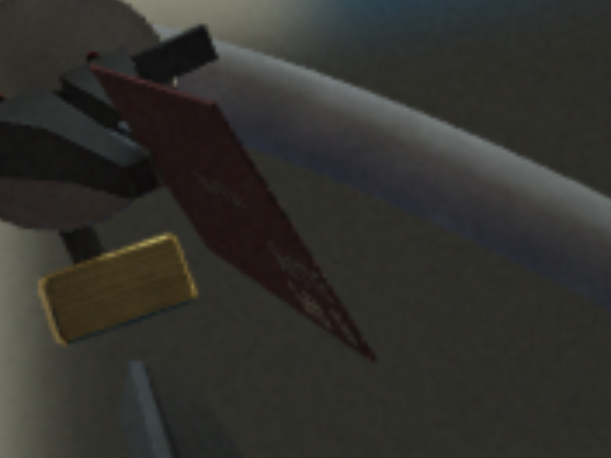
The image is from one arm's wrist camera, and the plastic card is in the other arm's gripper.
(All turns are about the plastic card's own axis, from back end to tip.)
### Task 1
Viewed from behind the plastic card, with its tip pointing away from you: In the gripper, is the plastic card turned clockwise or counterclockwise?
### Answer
Clockwise
